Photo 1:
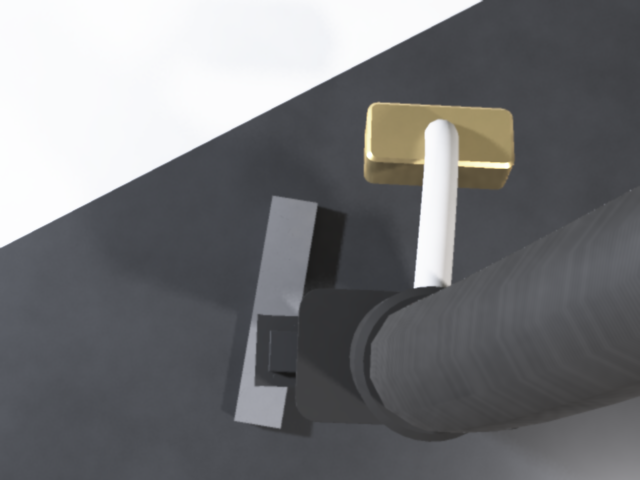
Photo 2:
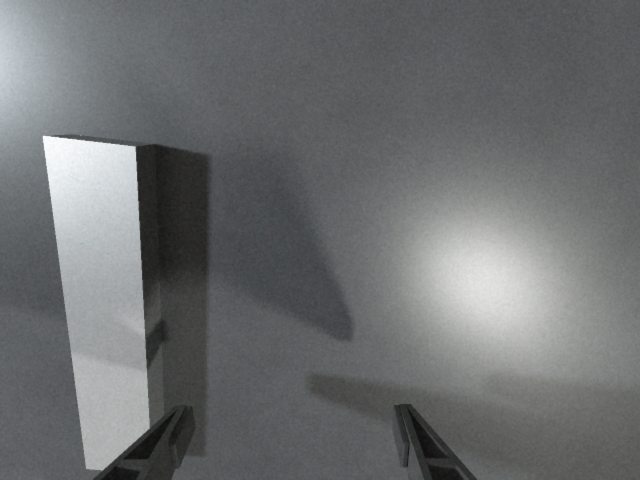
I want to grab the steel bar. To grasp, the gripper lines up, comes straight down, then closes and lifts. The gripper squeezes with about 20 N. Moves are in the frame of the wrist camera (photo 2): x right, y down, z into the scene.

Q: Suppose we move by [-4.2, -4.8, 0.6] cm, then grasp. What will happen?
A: A finger hits the steel bar on the way in.
